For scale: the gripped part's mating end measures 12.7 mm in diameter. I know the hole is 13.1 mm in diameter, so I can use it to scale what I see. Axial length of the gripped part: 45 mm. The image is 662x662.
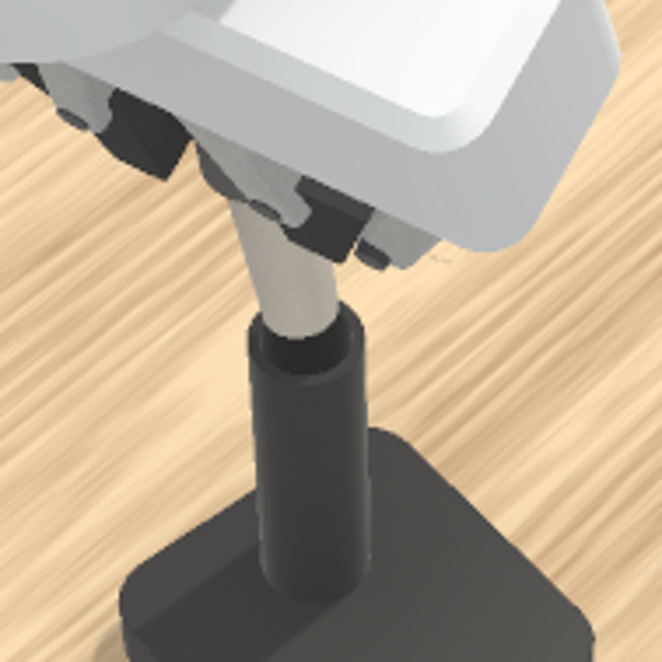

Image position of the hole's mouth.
(305, 338)
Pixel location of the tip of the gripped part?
(300, 309)
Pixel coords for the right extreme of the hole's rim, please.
(353, 336)
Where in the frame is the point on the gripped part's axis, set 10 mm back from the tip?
(289, 259)
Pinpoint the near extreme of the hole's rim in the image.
(307, 375)
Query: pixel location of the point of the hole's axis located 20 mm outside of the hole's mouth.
(301, 245)
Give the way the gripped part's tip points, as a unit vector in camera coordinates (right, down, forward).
[0.10, 0.65, 0.75]
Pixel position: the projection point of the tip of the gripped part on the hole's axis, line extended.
(304, 306)
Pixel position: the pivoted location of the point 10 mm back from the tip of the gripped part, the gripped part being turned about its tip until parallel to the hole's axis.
(298, 263)
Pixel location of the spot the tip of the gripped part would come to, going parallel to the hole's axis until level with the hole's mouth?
(302, 341)
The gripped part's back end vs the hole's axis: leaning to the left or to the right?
Left
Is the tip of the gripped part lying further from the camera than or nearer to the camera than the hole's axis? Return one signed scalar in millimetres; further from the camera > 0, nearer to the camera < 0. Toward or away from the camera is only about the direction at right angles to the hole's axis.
-0.6
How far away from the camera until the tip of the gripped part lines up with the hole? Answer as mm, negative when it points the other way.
0.6
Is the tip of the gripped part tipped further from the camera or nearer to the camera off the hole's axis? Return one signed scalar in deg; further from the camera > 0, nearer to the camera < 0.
-5
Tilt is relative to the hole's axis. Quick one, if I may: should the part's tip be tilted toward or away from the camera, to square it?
Away
